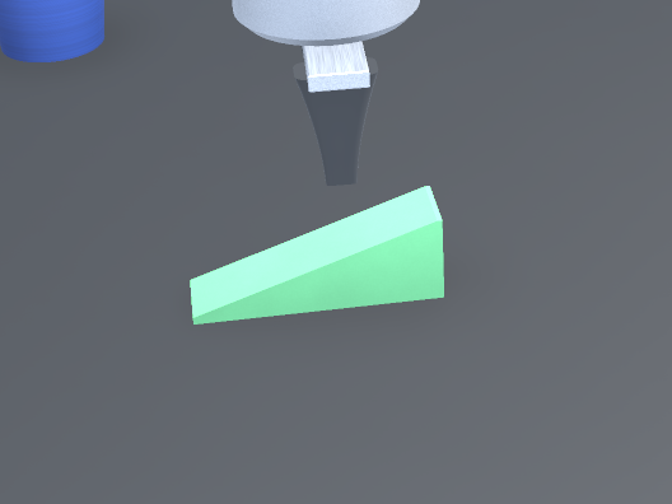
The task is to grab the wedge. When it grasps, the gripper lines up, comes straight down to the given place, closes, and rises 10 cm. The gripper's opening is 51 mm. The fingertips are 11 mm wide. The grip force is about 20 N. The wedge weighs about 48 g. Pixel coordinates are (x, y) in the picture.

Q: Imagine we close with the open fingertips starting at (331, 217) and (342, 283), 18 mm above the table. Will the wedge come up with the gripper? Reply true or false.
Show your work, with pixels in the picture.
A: Way in: clear.
The fingers overlap it by 6 mm from their tips.
Width at the pads: 28 mm
Once gripped, the pads press on it head-on.
Weight: about 48 g
Center of mass: (348, 262), 4 mm horizontally from the middle of where it's gripped
The pads can hold that.
Answer: true
